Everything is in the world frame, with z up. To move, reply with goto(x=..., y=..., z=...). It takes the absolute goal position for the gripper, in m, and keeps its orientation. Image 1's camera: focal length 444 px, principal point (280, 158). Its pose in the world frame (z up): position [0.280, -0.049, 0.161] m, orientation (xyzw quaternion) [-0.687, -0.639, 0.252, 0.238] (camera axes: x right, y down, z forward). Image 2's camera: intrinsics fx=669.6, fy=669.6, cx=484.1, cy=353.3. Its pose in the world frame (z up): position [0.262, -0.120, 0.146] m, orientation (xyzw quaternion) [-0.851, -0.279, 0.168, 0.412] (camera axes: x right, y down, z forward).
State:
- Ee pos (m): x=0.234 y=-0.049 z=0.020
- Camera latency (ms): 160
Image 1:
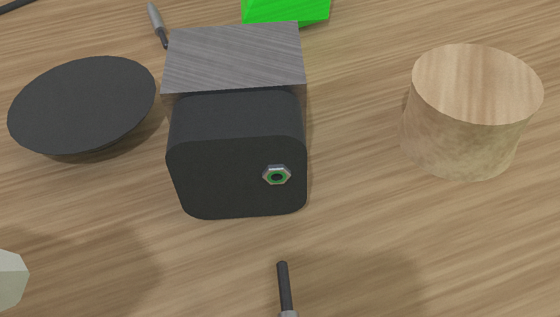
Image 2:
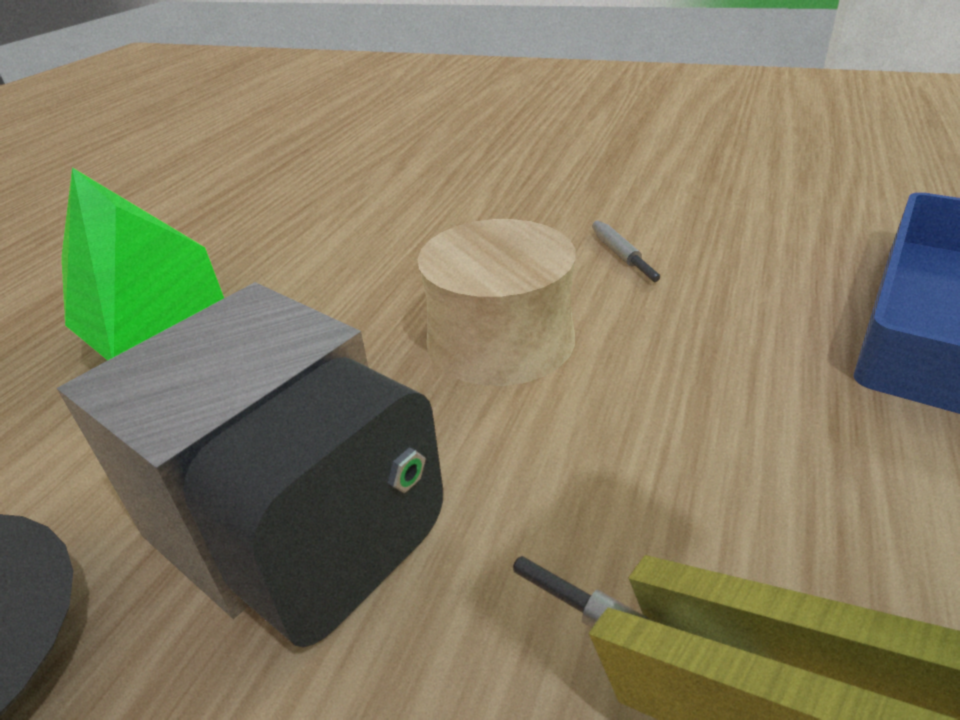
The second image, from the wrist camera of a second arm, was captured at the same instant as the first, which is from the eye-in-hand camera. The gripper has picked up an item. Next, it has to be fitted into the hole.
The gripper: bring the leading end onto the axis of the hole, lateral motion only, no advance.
goto(x=0.234, y=-0.049, z=0.029)
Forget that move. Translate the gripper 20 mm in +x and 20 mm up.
goto(x=0.254, y=-0.049, z=0.040)
